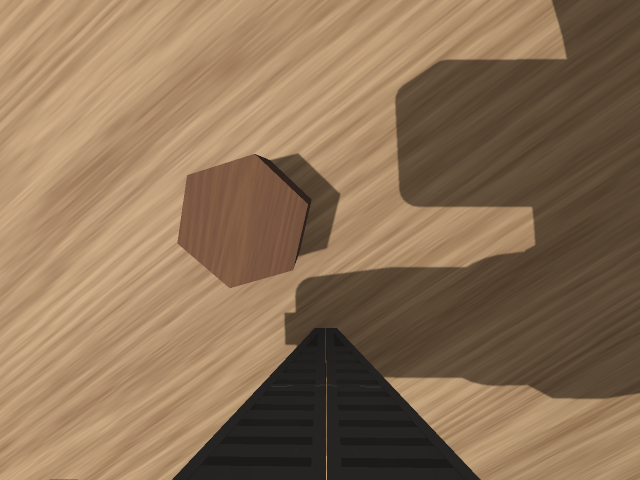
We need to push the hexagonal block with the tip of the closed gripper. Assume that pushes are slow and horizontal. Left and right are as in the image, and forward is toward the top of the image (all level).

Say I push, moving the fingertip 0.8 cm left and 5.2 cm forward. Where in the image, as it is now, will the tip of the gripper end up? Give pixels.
(304, 212)

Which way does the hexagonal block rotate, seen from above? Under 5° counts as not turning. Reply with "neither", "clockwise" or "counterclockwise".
counterclockwise

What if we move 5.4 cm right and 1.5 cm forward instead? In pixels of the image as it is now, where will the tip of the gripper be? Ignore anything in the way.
(466, 307)
